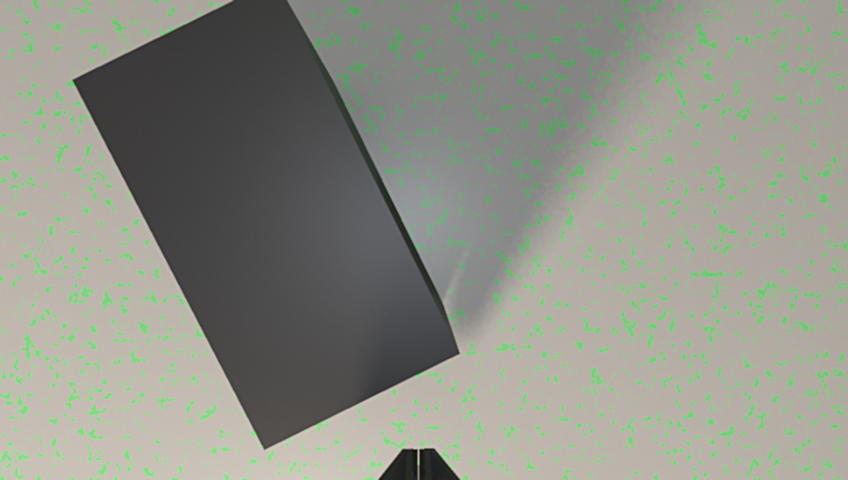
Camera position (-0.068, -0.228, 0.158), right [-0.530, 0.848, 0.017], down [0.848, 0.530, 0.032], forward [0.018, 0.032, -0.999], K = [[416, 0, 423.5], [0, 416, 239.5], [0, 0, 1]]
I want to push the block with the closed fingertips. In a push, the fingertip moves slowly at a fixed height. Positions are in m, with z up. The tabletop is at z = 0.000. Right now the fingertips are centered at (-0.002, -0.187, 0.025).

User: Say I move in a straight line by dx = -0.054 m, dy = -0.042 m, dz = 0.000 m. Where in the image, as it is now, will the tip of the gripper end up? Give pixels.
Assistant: (397, 258)

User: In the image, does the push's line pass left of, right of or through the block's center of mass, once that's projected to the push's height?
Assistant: Right of it

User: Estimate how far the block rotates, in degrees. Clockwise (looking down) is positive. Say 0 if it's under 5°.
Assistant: -11
